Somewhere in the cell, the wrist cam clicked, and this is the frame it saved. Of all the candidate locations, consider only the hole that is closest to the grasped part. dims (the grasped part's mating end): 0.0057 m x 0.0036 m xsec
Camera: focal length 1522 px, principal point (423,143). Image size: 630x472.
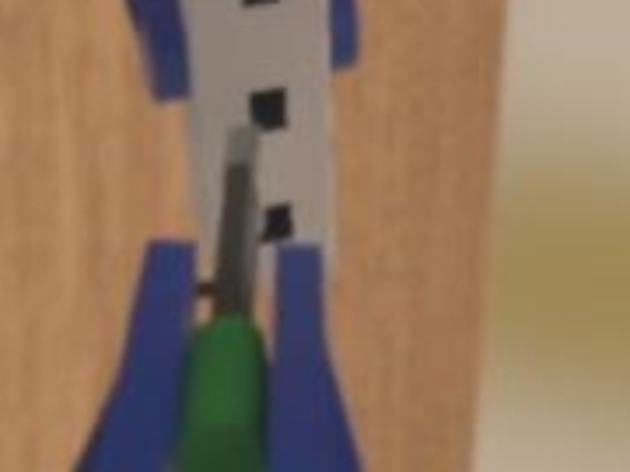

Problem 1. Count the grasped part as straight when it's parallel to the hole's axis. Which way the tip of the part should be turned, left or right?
It should be turned to the left.
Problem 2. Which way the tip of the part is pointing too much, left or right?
It points too much to the right.
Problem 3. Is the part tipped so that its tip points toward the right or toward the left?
Its tip points toward the right.
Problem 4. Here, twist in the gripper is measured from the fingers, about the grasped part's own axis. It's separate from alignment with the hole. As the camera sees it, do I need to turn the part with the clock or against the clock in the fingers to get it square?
with
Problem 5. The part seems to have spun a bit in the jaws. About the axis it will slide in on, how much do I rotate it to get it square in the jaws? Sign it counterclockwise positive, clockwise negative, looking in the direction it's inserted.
-9°
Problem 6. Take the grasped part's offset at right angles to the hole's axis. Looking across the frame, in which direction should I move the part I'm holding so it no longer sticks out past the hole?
To the right.
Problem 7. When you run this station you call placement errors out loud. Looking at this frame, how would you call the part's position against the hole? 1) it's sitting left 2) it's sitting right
1
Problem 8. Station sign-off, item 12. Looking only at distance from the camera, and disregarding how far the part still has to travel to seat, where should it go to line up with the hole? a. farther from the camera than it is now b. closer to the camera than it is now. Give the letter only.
b
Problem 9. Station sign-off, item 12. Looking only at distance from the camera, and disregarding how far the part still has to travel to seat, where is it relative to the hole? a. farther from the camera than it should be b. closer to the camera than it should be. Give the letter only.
a
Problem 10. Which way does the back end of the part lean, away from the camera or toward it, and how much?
Toward the camera, 20 degrees.
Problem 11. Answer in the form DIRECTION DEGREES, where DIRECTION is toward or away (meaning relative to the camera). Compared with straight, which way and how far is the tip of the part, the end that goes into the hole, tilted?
away 20
